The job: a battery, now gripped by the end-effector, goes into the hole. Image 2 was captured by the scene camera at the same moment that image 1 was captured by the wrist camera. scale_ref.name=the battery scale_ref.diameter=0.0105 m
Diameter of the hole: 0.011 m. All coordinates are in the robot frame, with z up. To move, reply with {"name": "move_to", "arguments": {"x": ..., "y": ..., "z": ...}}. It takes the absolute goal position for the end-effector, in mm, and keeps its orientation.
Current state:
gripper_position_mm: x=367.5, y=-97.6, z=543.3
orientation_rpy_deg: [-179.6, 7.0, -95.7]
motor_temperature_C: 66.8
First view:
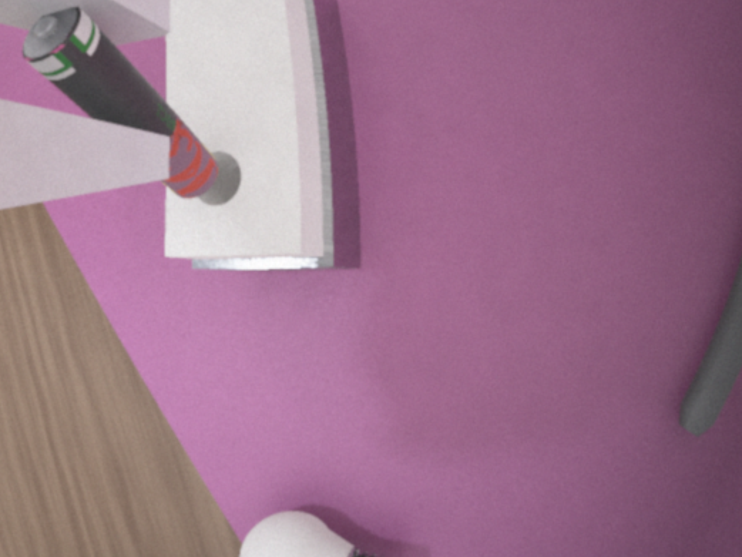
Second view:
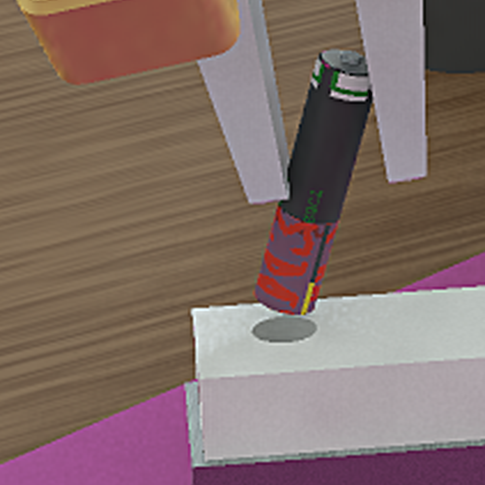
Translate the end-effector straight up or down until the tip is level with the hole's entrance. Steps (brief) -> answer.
Now at x=367.5, y=-97.6, z=543.3
Move by x=0.0, y=0.0, z=-3.8
x: 367.5 + 0.0 = 367.5
y: -97.6 + 0.0 = -97.6
z: 543.3 - 3.8 = 539.5
Answer: {"name": "move_to", "arguments": {"x": 367.5, "y": -97.6, "z": 539.5}}
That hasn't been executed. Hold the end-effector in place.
{"name": "move_to", "arguments": {"x": 367.5, "y": -97.6, "z": 543.3}}
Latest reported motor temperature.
66.8 C
